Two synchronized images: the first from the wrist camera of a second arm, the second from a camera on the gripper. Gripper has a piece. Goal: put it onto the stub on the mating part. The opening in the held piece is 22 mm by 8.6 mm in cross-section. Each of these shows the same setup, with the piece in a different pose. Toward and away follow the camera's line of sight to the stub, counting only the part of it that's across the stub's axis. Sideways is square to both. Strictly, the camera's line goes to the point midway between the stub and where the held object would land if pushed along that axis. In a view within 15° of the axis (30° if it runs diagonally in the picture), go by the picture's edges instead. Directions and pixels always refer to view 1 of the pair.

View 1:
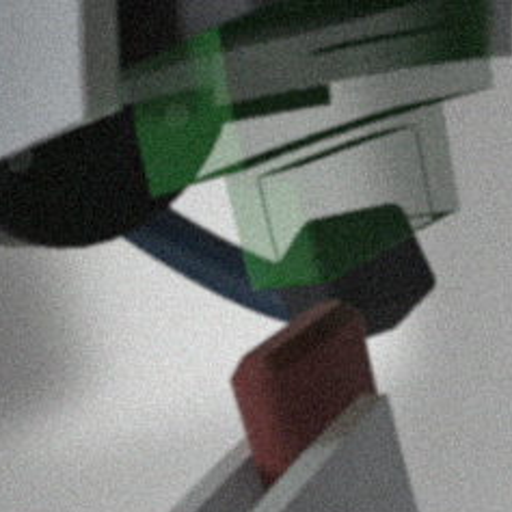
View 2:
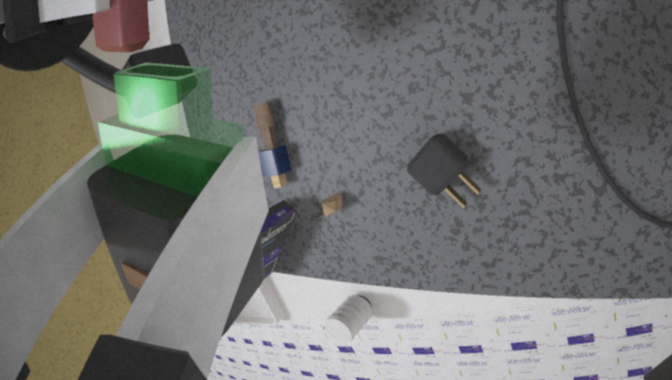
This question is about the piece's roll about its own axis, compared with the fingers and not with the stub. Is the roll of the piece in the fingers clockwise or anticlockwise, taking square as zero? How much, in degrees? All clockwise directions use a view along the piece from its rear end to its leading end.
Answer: anticlockwise, 14°
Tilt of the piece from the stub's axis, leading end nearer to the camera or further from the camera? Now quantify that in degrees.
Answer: 0°
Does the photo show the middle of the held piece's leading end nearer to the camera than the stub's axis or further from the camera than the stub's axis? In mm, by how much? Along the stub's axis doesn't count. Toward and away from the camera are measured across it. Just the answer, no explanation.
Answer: further, 2.1 mm
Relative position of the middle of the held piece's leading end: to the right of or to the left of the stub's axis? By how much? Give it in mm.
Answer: right, 9.6 mm
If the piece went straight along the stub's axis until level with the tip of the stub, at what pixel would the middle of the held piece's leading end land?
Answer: (370, 300)

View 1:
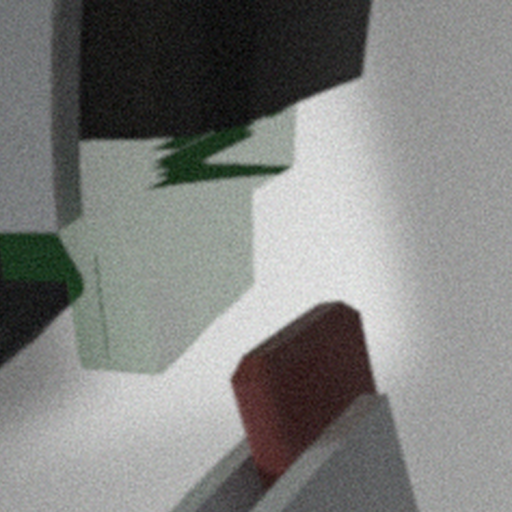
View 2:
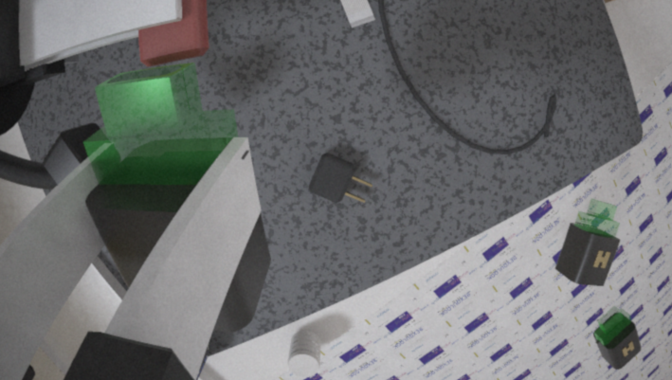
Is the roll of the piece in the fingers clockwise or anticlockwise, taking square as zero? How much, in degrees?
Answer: 0°
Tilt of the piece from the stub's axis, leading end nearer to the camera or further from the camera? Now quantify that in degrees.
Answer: further, 11°
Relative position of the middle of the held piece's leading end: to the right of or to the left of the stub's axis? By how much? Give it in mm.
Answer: left, 14.4 mm
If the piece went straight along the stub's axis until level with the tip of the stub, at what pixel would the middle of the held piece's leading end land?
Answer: (178, 345)

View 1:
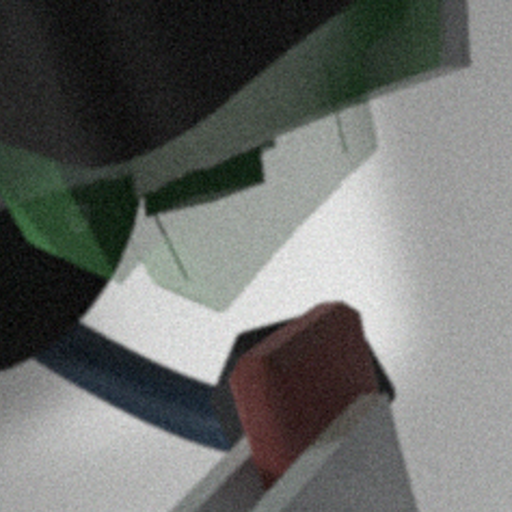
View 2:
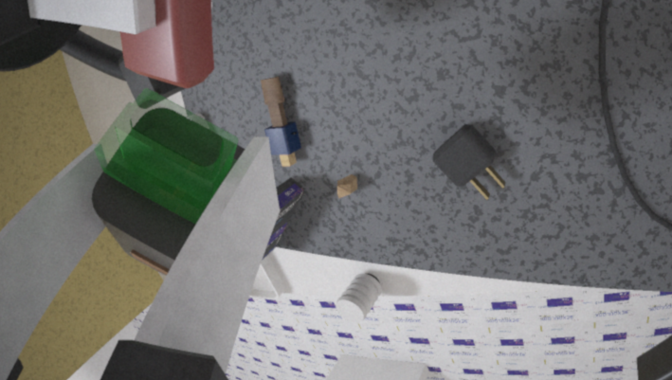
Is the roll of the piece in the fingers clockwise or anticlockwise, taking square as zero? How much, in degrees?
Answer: anticlockwise, 16°
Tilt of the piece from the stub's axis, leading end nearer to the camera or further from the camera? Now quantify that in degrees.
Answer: further, 31°
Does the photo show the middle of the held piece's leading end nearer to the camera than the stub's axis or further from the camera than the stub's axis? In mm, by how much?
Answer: nearer, 4.6 mm
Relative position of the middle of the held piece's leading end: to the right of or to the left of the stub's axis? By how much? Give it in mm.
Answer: left, 0.6 mm
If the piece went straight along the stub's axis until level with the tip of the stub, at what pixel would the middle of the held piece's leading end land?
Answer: (292, 338)

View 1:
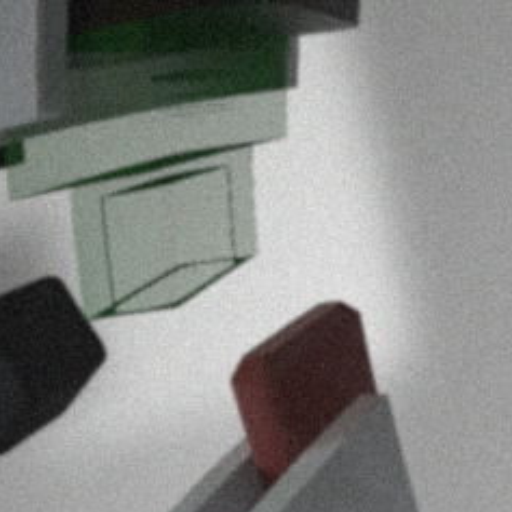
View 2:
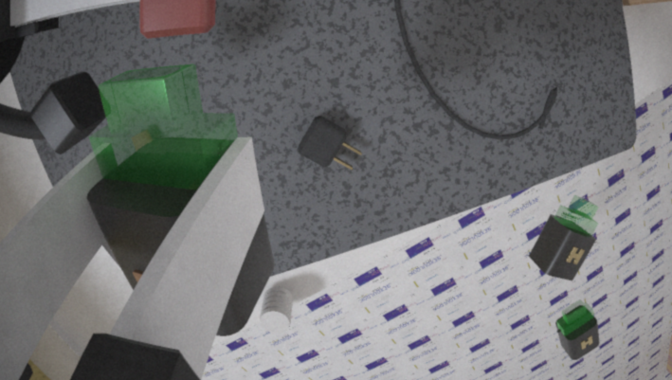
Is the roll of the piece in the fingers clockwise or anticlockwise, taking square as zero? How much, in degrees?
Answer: anticlockwise, 8°
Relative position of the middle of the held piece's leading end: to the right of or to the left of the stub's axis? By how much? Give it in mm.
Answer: left, 12.3 mm
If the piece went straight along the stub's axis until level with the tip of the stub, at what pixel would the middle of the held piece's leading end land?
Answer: (195, 351)

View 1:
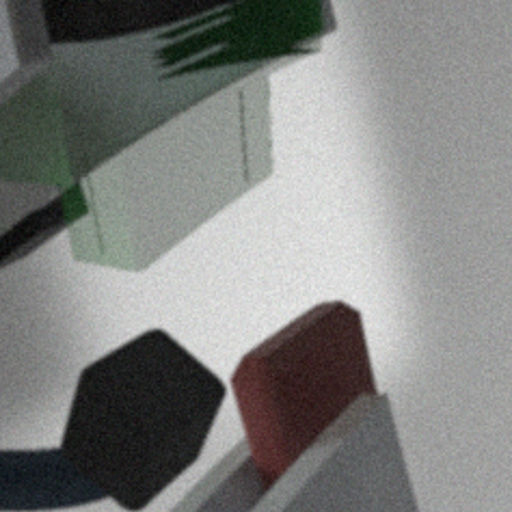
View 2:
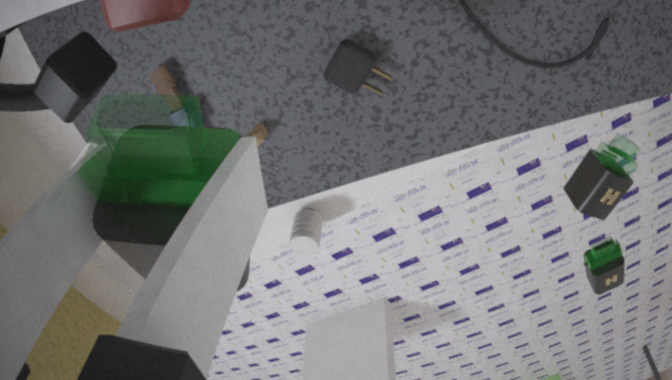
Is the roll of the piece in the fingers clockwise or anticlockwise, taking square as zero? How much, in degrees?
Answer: clockwise, 5°
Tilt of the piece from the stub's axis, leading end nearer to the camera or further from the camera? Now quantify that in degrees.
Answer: further, 18°
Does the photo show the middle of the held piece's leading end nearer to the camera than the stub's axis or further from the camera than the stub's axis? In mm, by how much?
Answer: further, 9.9 mm
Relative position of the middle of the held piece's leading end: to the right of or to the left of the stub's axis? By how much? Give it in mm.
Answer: left, 11.0 mm
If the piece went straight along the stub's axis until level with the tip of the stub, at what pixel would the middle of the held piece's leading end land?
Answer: (204, 336)
